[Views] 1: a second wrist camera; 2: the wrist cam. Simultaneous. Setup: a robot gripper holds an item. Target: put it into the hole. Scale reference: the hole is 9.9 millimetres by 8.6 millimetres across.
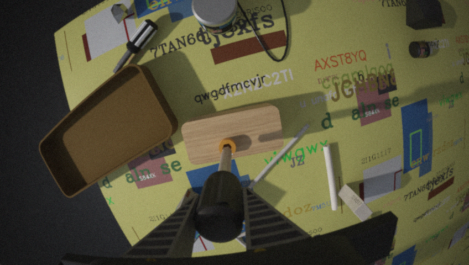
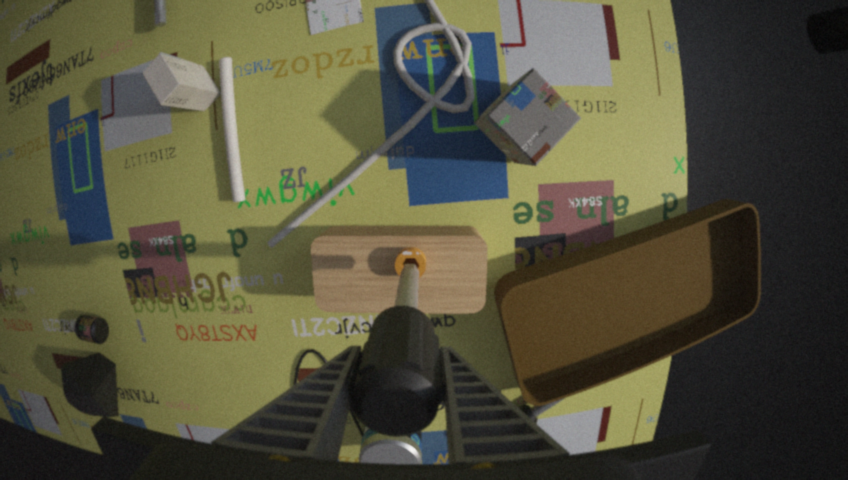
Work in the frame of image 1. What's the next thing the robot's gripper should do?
It's lined up and straight, so slide it straight in.
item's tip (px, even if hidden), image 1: [226, 150]
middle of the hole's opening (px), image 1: [227, 148]
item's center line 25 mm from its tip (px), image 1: [225, 160]
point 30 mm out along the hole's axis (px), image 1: [226, 158]
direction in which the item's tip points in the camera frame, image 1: [0.00, -0.22, 0.98]
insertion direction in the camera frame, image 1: [0.00, -0.22, 0.98]
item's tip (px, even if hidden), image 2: [409, 271]
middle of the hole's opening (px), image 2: [410, 265]
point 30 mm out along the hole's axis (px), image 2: [408, 283]
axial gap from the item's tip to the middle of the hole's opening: 9.6 mm
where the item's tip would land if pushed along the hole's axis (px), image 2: [410, 265]
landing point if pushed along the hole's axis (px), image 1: [227, 148]
